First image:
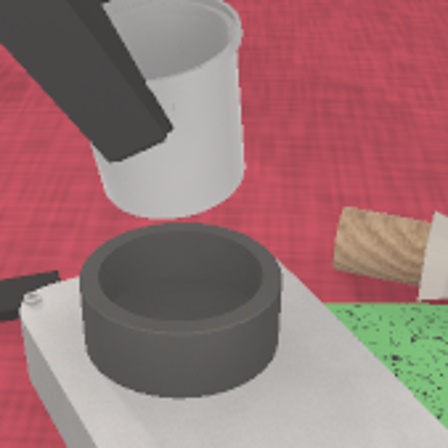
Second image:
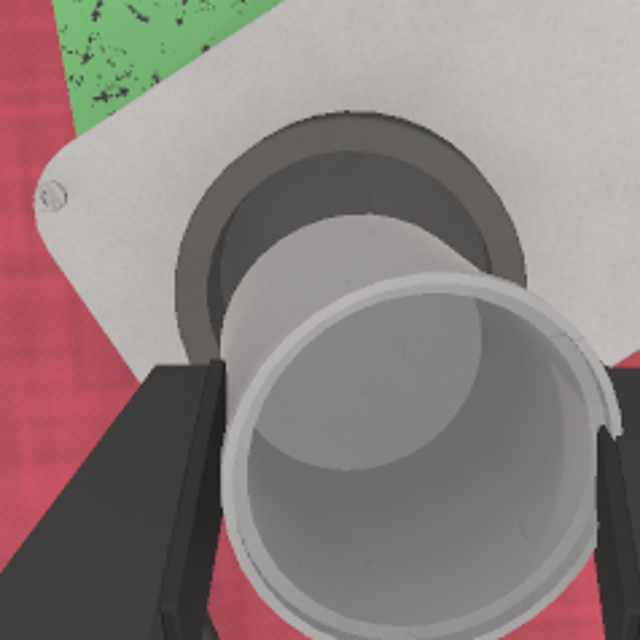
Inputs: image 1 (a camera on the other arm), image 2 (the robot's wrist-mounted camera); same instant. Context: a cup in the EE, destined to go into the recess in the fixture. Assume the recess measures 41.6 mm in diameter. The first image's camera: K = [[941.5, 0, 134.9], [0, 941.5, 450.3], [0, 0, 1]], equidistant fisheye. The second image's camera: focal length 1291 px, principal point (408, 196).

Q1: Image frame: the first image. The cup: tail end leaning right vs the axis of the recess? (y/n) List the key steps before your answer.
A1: Leading end at (173, 172)
30 mm back along its center line: (153, 65)
If it were straight, that would be at (170, 52)
The difference has a component of 16.8 px left
At about 4.67 px/mm, that's 16.8 / 4.67 = 3.6 mm
Its tail end leans asin(3.6 / 30) = 7° that way, so its leading end points right
=> No

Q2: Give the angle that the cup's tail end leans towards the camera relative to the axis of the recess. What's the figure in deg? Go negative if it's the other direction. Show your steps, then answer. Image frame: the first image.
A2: If it were straight, the cup would be seen about 63° from end-on
It's seen about 52° from end-on
Its tail end leans 63 - 52 = 11° closer to the camera, so its leading end points farther from the camera
=> 11

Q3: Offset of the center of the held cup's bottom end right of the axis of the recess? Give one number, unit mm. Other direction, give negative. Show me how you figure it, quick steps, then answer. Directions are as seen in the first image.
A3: Leading end at (173, 172), recess at (180, 272)
Gap along the axis ≈ 29.2 mm
Pushed straight in, it lands at (176, 275)
Its miss has a component of 4.7 px left
Scale that way ≈ 3.98 px/mm
Offset = 4.7 / 3.98 = 1.2 mm
=> -1.2

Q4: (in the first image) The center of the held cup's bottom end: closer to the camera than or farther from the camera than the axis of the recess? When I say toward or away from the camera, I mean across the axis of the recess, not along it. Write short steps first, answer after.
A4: Leading end at (173, 172), recess at (180, 272)
Gap along the axis ≈ 29.2 mm
Pushed straight in, it lands at (176, 275)
Its miss has a component of 3.0 px closer to the camera
Scale that way ≈ 2.19 px/mm
Offset = 3.0 / 2.19 = 1.4 mm
=> Closer
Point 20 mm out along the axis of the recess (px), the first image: (179, 203)
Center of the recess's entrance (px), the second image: (351, 294)
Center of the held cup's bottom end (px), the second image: (356, 346)
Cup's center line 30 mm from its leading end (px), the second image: (410, 440)
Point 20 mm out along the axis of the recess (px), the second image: (346, 323)
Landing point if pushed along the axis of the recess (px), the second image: (361, 300)
